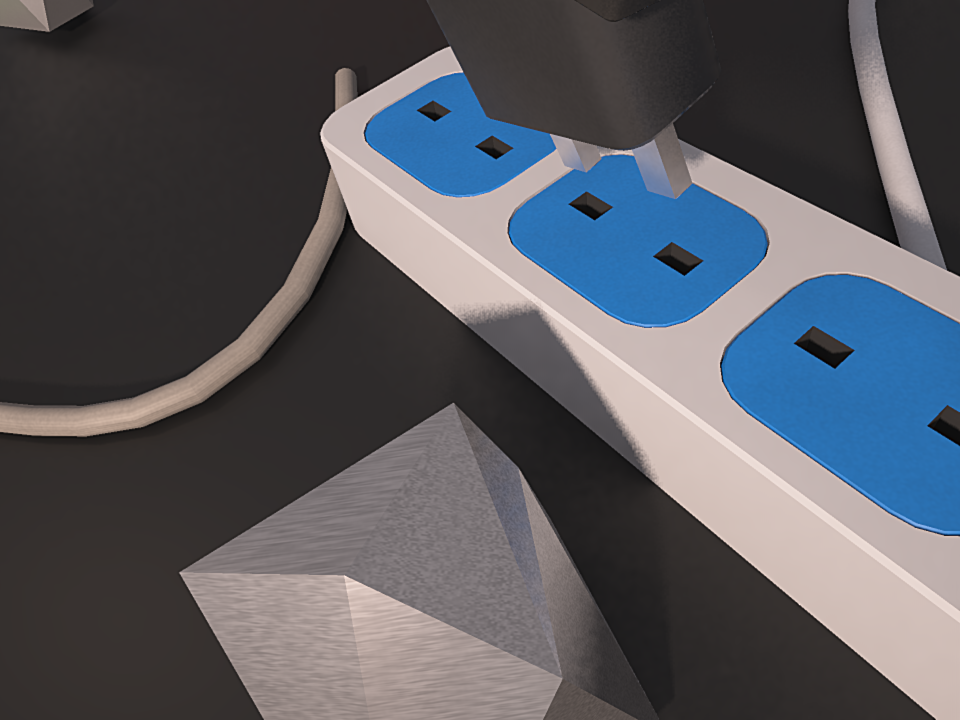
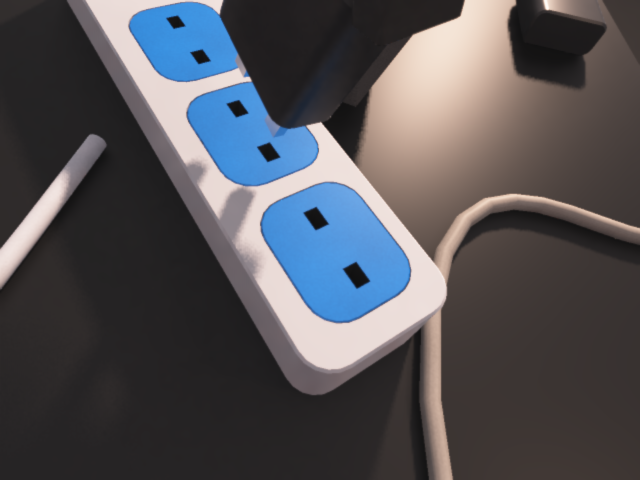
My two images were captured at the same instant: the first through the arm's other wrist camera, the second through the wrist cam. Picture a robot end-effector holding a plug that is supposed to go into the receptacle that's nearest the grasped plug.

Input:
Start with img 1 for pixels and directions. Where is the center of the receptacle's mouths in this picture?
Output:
(632, 230)
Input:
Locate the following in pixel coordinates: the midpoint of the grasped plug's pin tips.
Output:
(624, 176)
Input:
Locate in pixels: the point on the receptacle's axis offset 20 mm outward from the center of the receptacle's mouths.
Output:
(632, 141)
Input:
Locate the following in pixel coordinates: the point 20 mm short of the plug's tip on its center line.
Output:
(583, 74)
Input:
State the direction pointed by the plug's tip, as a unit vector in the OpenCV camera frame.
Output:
[0.44, 0.64, 0.63]
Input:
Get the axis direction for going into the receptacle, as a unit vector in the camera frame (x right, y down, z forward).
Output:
[0.16, 0.61, 0.78]
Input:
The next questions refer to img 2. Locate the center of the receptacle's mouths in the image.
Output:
(252, 129)
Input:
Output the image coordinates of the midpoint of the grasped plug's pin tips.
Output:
(258, 98)
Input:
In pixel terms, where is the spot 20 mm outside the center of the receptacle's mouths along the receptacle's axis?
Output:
(254, 82)
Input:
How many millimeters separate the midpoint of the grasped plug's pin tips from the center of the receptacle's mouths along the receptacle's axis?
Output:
13.5 mm
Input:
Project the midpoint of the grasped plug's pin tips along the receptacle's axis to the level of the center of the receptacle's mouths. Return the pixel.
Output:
(257, 129)
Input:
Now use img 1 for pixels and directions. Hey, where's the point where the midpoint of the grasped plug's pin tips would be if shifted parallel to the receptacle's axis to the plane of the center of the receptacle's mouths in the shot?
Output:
(624, 234)
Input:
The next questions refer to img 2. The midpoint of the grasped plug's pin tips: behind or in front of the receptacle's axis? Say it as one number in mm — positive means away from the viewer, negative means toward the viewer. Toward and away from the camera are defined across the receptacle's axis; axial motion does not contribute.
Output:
0.3
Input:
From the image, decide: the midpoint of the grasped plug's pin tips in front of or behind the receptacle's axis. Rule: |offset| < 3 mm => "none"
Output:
none
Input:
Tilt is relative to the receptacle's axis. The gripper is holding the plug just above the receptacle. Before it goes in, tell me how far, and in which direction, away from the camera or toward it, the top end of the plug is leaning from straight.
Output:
9 degrees, toward the camera
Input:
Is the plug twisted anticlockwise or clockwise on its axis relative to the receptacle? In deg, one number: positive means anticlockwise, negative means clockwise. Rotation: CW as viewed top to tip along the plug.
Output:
-1
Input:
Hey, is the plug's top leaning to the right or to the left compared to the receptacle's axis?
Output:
Right
